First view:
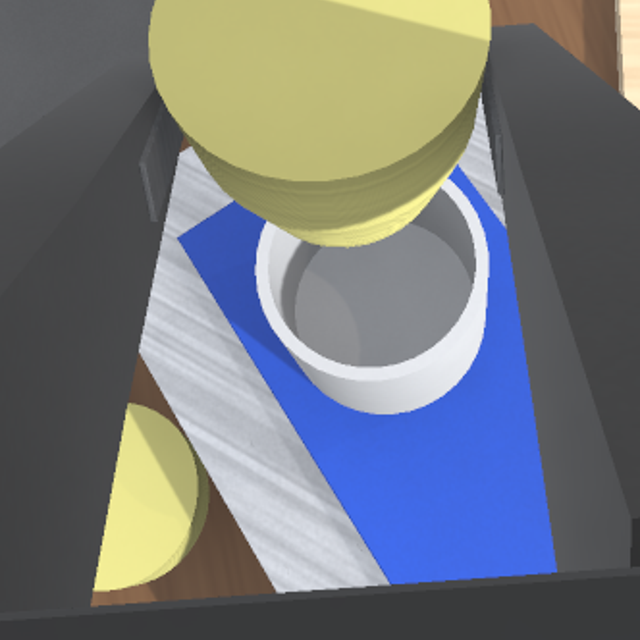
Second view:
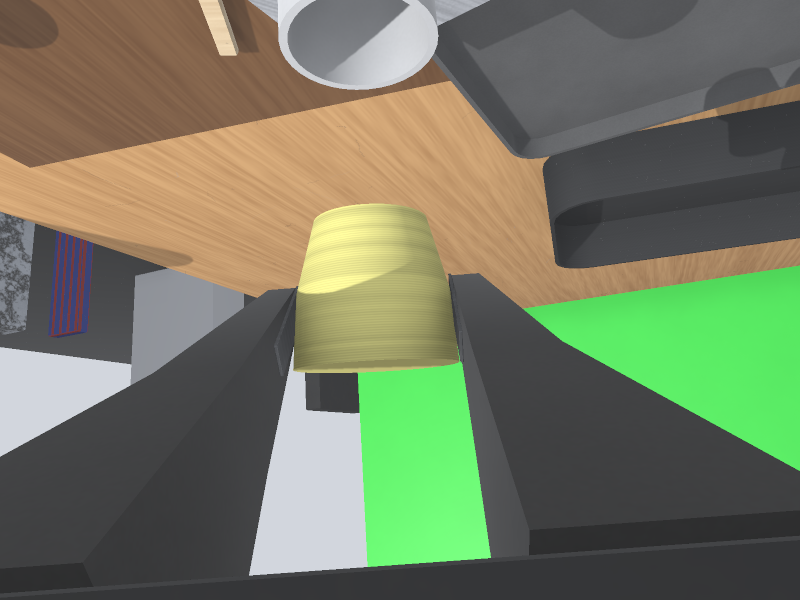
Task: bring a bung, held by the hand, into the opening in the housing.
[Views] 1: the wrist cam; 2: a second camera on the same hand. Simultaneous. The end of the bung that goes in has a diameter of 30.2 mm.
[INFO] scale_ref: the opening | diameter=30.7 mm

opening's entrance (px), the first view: (371, 261)
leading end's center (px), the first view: (344, 153)
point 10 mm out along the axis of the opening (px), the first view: (366, 243)
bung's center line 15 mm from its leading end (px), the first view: (332, 93)
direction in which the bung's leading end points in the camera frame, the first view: [0.03, 0.48, 0.88]
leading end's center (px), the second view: (370, 222)
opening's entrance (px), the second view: (359, 43)
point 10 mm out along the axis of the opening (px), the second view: (361, 83)
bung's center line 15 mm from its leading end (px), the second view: (373, 295)
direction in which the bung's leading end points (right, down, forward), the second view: [-0.06, -0.98, 0.18]
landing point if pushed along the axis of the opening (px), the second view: (360, 48)
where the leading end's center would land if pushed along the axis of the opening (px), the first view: (371, 249)
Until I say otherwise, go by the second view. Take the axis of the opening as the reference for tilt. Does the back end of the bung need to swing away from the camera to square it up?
No
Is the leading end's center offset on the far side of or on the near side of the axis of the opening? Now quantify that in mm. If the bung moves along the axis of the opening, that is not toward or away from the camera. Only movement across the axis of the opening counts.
1.8 mm to the far side
